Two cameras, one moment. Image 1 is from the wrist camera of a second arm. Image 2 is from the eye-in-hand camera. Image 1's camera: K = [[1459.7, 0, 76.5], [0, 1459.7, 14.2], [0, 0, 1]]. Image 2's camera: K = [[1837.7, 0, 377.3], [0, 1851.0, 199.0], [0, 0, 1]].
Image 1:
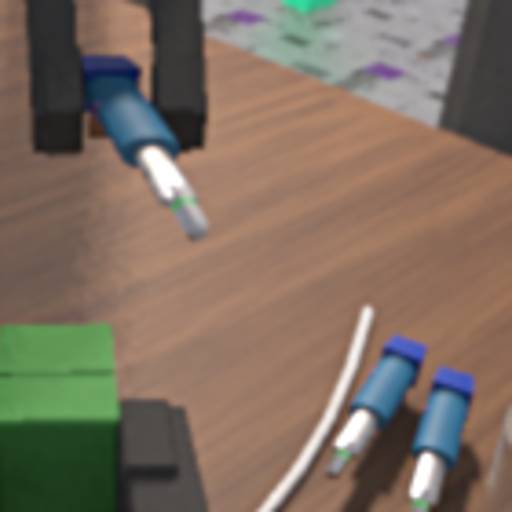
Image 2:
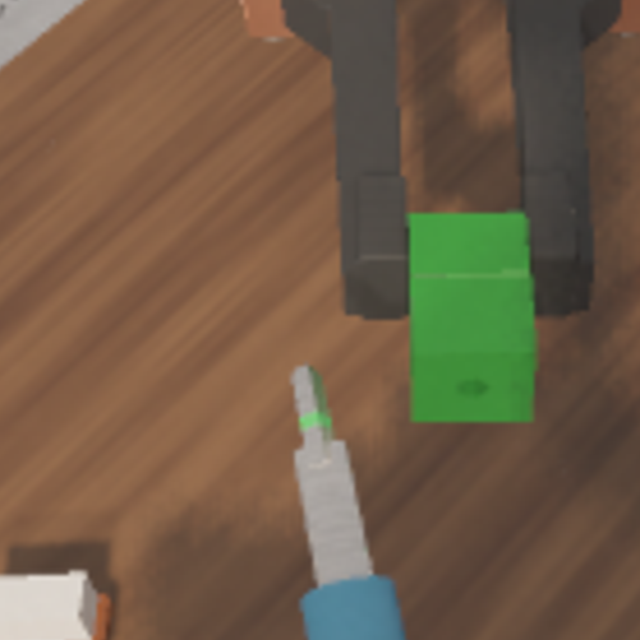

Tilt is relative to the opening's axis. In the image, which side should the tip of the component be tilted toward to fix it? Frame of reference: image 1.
Left
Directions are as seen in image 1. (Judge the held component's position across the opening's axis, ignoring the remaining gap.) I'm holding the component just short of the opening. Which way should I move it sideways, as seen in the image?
Left.
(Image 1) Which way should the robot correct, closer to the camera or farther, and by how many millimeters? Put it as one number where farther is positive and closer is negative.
+15 mm
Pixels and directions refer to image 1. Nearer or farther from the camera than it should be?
nearer
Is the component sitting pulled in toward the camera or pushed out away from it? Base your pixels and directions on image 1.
Pulled in toward the camera, 15 mm.
